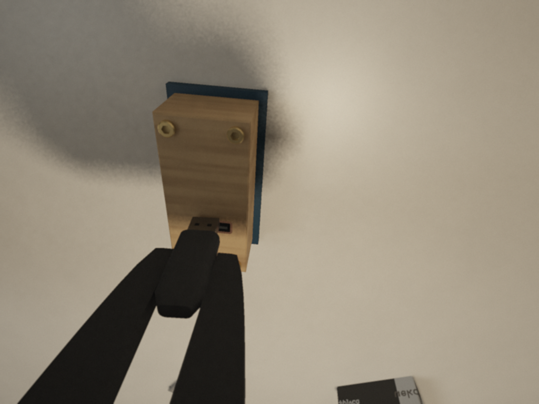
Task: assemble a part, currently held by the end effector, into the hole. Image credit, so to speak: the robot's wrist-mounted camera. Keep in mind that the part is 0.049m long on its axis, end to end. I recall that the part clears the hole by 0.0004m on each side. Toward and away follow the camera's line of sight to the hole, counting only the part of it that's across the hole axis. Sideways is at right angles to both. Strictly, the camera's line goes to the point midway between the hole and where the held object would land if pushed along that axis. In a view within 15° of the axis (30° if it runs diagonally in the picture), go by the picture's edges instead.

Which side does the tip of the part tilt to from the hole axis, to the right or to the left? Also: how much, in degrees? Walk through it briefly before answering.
Tip at (206, 221)
30 mm back along its center line: (189, 269)
If it were straight, that would be at (186, 270)
The difference has a component of 2.6 px to the right
At about 2.75 px/mm, that's 2.6 / 2.75 = 0.9 mm
Its tail end leans asin(0.9 / 30) = 2° that way, so its tip points to the left
=> 2° left
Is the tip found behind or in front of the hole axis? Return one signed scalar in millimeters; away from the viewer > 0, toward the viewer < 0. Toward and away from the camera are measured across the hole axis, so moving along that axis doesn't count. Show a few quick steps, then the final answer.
Tip at (206, 221), hole at (216, 226)
Gap along the axis ≈ 2.3 mm
Pushed straight in, it lands at (207, 217)
Its miss has a component of 5.1 px toward the viewer
Scale that way ≈ 1.68 px/mm
Offset = 5.1 / 1.68 = 3.0 mm
=> -3.0
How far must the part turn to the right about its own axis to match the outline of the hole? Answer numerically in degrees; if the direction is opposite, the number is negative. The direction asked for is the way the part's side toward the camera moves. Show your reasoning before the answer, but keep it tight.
Across its tip, its midline runs from (192, 220) to (219, 221)
Matched to the hole, that would run from (192, 220) to (219, 222)
So it's rolled about 2° to the left
=> 2
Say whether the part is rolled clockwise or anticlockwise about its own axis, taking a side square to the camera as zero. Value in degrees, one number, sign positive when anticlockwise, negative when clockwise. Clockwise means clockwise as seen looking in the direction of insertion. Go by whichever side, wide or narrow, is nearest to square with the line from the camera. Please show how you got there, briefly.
Across its tip, its midline runs from (192, 220) to (219, 221)
Square to the camera, that would run from (193, 216) to (219, 225)
So it's rolled about 19° anticlockwise
=> 19
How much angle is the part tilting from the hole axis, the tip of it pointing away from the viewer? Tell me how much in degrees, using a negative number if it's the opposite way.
2
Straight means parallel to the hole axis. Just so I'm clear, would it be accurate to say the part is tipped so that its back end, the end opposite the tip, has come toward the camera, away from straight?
Yes
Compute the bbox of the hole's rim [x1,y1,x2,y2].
[202, 220, 230, 232]
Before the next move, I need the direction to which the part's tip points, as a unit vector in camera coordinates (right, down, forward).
[0.04, -0.54, 0.84]
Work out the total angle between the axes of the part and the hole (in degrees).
2
